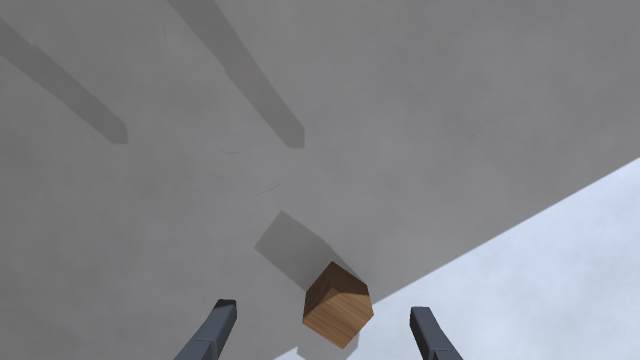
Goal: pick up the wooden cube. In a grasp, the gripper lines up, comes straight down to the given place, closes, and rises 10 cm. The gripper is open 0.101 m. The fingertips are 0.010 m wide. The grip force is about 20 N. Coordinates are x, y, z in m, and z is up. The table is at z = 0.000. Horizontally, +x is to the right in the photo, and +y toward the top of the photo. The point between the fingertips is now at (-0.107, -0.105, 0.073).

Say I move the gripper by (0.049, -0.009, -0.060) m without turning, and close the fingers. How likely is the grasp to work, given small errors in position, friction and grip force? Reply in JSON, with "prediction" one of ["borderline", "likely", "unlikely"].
{"prediction": "unlikely"}
